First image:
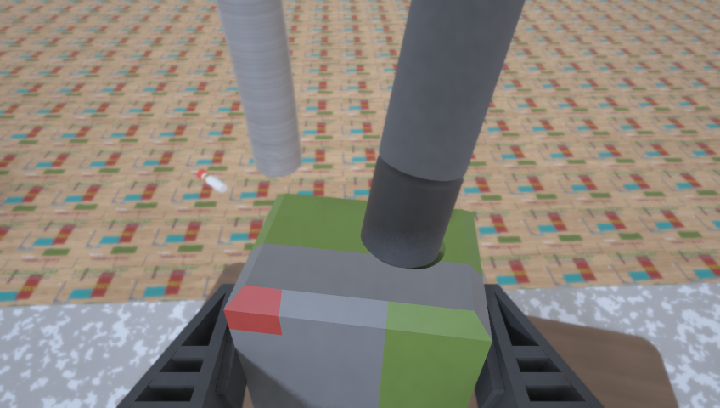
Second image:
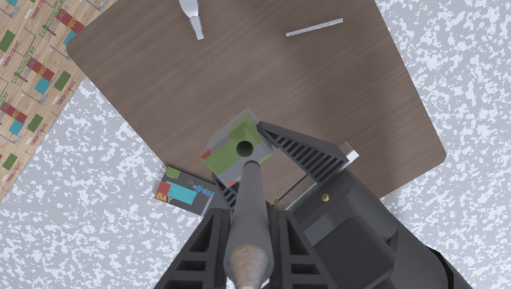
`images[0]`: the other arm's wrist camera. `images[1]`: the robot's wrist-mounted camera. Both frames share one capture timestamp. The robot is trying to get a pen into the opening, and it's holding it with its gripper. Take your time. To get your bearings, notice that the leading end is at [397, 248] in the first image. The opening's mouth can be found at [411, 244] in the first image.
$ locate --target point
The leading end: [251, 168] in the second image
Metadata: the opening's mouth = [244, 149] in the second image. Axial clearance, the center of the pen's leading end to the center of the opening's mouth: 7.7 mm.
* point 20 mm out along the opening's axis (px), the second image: [243, 161]
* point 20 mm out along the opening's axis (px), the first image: [429, 117]
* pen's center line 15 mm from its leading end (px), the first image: [432, 125]

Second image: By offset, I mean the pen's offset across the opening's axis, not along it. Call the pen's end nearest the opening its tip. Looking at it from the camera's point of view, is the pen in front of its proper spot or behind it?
behind

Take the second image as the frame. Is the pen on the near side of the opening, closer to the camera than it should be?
No
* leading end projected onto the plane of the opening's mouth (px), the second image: [252, 163]
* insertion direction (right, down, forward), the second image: [0.00, -0.29, 0.96]
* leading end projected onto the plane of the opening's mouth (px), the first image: [393, 291]

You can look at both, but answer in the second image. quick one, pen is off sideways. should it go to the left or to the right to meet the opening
to the left

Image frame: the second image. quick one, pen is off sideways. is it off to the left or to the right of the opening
to the right

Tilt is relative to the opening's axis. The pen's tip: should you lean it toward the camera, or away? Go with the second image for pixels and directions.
toward

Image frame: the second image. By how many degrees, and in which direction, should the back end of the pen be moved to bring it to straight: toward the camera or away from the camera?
12°, away from the camera
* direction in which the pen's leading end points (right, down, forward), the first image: [-0.18, 0.85, 0.50]
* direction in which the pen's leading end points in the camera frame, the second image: [-0.01, -0.09, 1.00]

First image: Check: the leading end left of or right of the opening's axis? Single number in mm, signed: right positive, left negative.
-1.7

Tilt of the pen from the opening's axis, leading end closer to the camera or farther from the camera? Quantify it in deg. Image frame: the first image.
10 degrees closer

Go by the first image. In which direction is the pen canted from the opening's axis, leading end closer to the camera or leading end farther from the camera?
closer
